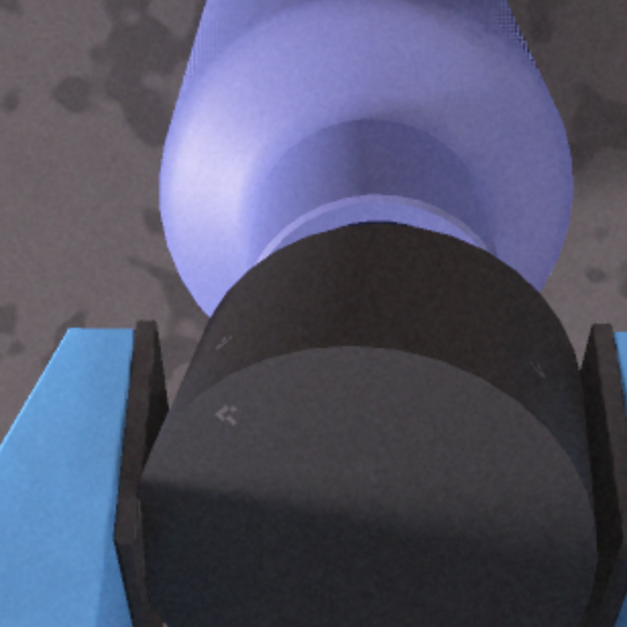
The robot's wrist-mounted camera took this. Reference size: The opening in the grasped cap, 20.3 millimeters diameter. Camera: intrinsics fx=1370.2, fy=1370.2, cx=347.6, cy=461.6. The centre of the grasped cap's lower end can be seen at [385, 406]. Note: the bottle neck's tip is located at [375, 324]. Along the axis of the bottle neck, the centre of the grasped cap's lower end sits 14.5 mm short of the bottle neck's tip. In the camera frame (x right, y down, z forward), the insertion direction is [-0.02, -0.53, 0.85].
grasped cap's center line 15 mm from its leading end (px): [363, 543]
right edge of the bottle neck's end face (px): [510, 313]
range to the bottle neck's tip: 9.9 cm
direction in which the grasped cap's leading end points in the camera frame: [0.10, -0.52, 0.85]
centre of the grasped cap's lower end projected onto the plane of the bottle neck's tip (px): [377, 305]

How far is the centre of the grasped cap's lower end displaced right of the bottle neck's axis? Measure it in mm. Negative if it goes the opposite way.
0.2

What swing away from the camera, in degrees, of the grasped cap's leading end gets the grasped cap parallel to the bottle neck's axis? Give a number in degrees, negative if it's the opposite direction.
-1

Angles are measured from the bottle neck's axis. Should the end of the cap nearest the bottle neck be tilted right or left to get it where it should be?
left

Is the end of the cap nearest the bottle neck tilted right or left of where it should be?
right

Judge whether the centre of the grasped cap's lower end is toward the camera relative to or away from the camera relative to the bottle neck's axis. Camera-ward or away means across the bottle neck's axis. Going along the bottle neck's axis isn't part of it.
toward

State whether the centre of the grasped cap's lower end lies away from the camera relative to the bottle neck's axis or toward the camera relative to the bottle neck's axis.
toward
